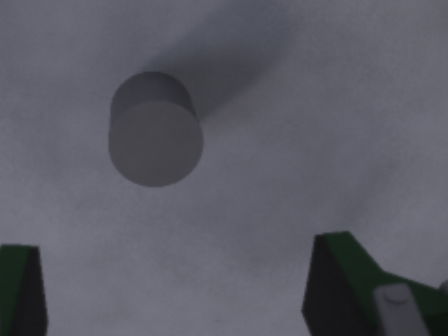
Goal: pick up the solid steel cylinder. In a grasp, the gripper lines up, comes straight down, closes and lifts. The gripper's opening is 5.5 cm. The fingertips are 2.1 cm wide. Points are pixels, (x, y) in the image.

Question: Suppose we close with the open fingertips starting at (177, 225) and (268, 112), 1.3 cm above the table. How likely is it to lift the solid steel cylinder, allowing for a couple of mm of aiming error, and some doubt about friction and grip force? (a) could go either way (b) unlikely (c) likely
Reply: b
